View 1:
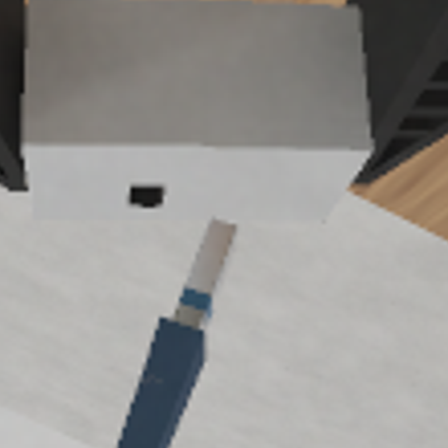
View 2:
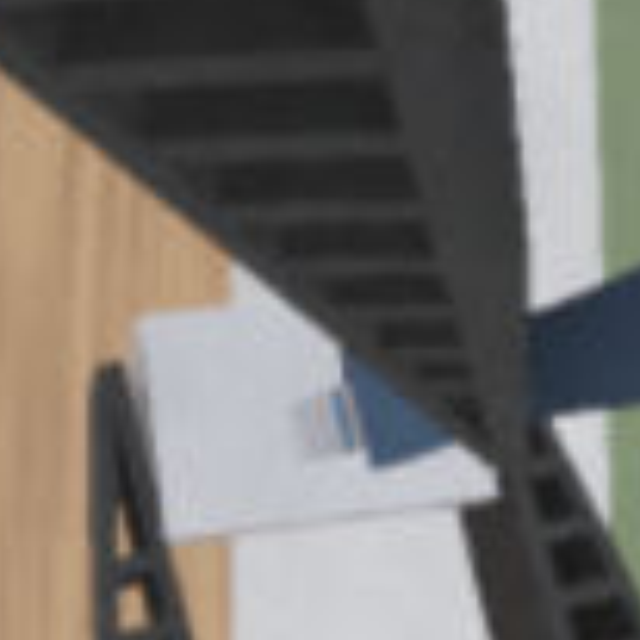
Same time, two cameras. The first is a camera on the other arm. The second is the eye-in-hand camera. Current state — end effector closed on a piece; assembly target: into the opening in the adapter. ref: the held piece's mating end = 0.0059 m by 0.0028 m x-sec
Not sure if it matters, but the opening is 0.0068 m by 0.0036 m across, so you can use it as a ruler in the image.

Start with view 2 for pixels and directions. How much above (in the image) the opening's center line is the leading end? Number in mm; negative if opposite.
-7
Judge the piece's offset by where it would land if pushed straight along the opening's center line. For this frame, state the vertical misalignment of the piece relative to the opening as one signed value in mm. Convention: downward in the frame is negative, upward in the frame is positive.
-7 mm
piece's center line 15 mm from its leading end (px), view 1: (171, 371)
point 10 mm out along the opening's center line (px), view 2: (385, 356)
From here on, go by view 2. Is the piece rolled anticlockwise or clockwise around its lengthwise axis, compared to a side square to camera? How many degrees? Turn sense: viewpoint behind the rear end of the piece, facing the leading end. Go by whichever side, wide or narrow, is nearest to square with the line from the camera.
2° clockwise
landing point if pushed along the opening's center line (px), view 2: (294, 439)
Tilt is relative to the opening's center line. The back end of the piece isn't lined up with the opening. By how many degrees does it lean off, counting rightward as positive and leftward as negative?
+21°
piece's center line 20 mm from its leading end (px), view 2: (434, 395)
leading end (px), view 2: (306, 431)
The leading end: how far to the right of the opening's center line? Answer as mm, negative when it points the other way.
-6
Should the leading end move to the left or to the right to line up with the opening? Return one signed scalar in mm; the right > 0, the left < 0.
6
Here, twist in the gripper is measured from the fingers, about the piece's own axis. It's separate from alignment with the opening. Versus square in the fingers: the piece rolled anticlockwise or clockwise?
anticlockwise
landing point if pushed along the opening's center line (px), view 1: (222, 177)
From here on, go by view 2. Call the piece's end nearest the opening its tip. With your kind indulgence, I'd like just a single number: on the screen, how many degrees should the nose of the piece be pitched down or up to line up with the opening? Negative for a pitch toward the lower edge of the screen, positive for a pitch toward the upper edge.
+3°
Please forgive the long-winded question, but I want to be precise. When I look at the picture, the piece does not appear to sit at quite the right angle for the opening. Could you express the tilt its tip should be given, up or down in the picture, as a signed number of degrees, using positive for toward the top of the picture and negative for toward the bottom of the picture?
+3°
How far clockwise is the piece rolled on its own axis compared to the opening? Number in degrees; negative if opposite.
-8
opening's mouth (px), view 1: (146, 196)
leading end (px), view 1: (224, 232)
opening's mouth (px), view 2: (360, 373)
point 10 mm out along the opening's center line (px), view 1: (147, 288)
